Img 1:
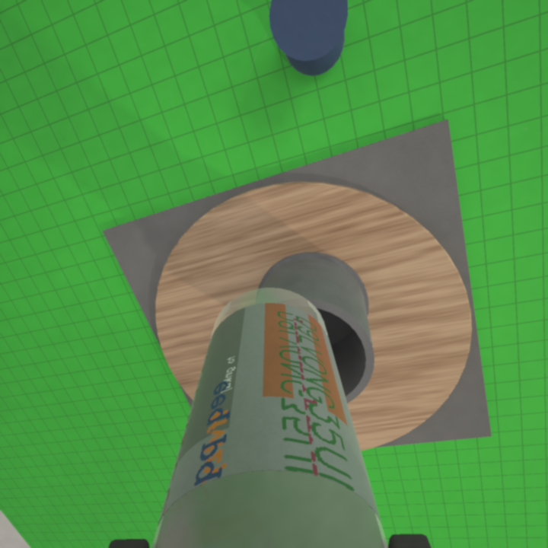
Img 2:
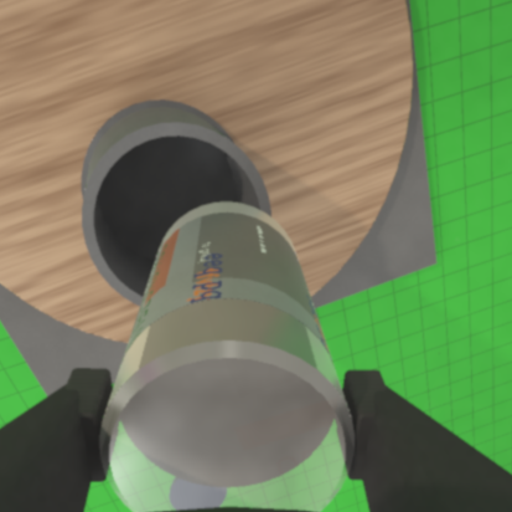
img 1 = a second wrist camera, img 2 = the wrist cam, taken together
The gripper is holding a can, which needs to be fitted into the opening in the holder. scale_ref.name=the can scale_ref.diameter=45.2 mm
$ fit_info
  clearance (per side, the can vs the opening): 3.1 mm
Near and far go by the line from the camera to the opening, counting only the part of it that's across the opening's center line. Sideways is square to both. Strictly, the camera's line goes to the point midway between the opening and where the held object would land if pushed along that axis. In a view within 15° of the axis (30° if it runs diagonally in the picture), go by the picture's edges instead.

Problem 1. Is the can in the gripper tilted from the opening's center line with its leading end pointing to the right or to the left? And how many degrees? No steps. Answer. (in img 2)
Right, 9°
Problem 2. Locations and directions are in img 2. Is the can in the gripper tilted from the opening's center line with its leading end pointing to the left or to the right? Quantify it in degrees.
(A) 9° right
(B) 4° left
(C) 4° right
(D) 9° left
A
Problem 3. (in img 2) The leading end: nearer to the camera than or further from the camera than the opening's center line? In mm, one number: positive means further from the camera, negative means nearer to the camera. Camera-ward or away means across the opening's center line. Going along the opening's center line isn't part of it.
18
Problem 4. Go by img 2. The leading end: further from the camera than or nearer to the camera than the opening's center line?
Further
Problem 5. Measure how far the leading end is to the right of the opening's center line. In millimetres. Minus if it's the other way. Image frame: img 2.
8
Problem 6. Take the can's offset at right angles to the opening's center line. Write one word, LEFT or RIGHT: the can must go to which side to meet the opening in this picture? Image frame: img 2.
LEFT
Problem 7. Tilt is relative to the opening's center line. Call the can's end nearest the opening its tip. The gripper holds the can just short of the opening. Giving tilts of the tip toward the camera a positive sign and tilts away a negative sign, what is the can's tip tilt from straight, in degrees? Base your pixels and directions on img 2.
-4°
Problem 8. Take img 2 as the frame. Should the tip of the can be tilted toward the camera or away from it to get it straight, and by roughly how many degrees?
Toward the camera, 4°
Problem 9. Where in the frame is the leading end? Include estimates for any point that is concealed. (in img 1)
(269, 336)
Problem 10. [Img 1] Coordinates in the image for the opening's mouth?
(304, 359)
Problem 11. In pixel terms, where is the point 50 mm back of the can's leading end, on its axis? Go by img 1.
(269, 437)
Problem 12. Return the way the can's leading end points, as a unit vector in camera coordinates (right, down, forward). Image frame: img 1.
[-0.01, -0.39, 0.92]
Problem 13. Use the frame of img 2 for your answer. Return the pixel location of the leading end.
(227, 273)
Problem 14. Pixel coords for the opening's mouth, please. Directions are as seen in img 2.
(180, 227)
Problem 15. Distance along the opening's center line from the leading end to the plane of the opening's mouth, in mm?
5 mm
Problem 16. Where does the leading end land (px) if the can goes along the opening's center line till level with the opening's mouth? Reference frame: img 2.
(225, 268)
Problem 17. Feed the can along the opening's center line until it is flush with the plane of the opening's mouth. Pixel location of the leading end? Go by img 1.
(271, 329)
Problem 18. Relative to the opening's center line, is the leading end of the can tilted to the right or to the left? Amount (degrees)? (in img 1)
Left, 10°
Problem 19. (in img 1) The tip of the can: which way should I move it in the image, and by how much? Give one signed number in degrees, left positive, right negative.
-10°
